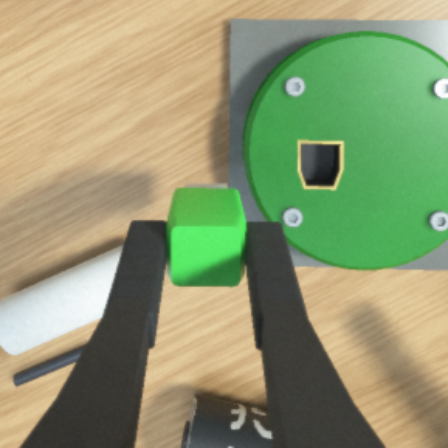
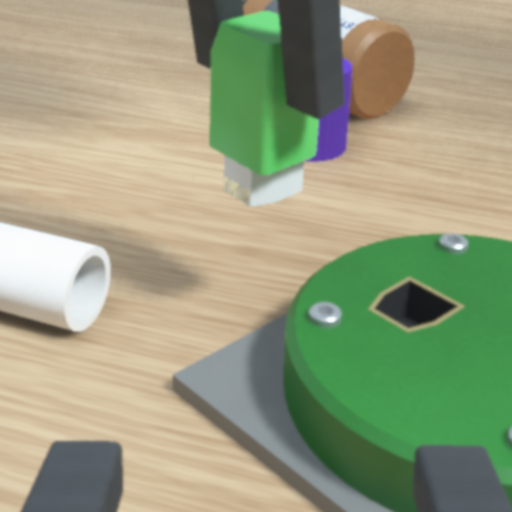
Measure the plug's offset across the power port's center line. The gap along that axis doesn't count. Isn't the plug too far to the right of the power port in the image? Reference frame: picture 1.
No
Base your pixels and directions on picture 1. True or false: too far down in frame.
True
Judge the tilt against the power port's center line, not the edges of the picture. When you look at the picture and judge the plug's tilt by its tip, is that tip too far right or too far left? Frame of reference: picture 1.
The tip is too far left.
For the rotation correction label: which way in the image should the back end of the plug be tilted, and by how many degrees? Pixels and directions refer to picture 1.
Left, 2°
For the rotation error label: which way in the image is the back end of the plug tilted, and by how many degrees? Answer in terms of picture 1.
Right, 2°
